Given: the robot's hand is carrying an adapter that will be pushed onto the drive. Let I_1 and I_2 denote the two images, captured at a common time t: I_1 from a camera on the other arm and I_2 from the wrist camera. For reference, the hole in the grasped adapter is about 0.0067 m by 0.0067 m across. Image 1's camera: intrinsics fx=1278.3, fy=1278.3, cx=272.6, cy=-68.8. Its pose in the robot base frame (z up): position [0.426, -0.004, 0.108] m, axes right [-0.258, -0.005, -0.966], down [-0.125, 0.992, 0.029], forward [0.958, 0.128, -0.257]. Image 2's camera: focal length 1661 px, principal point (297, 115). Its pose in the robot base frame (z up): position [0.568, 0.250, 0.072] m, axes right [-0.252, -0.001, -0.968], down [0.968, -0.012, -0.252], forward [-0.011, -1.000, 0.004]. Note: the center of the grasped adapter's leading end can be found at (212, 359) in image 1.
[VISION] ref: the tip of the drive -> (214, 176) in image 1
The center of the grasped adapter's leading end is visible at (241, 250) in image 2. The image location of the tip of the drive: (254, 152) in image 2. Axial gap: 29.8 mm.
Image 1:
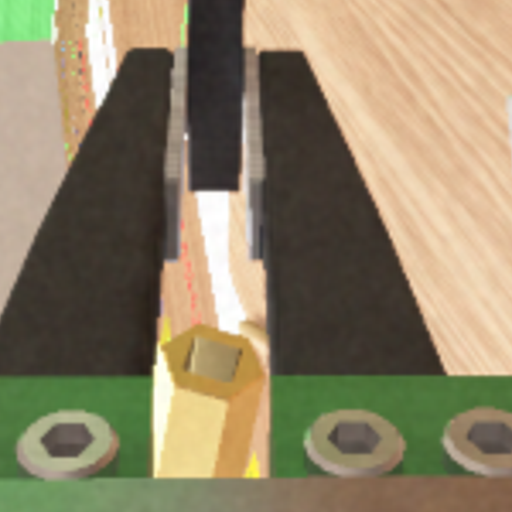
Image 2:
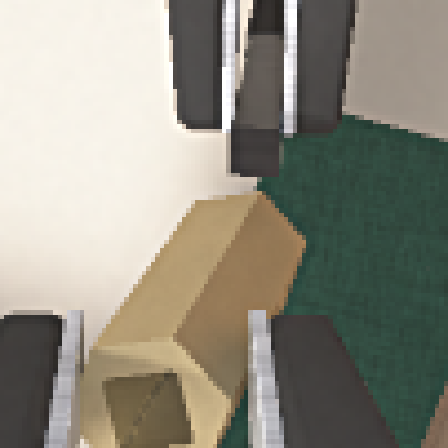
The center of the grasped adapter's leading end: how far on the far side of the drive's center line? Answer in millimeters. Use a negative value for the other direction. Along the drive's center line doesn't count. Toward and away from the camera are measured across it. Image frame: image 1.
1.7

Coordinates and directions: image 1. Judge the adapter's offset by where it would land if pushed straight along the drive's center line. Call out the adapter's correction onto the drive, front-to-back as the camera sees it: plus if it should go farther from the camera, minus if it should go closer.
-1.7 mm

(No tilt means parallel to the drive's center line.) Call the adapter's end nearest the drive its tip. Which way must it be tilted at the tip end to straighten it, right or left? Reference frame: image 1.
left

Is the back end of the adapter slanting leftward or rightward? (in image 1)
It slants leftward.

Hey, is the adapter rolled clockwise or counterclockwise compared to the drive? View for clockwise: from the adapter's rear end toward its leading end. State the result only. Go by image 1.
Counterclockwise

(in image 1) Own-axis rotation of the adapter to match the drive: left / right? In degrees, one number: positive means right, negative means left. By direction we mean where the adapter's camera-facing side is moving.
13

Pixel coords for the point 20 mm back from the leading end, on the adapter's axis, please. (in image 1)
(190, 471)

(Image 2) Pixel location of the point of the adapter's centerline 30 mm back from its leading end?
(174, 367)

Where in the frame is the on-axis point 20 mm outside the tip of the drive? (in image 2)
(246, 205)

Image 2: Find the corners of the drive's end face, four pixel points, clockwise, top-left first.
(229, 126), (281, 128), (279, 177), (228, 175)

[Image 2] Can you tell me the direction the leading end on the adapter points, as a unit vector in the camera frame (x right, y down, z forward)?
[0.17, -0.27, 0.95]

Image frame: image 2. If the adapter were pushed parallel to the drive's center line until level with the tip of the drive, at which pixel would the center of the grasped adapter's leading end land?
(254, 165)

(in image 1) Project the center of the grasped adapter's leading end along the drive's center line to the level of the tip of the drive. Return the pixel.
(214, 168)
